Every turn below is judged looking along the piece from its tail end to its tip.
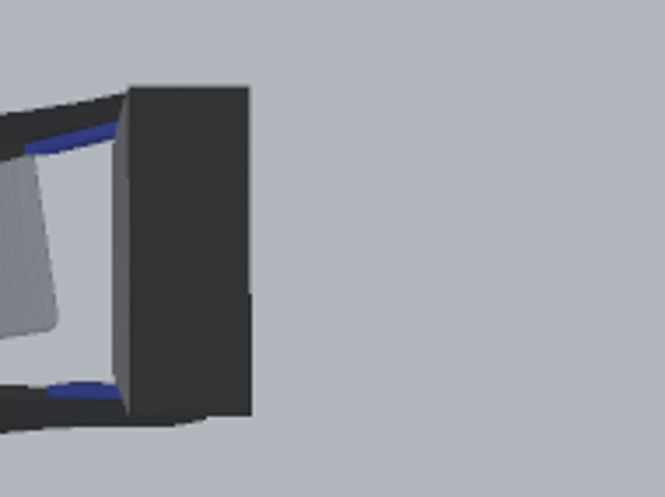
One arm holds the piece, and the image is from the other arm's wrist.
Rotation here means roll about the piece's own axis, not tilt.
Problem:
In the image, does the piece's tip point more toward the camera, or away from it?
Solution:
Toward

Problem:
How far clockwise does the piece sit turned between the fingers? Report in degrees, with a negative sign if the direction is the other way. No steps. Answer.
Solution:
-5.0
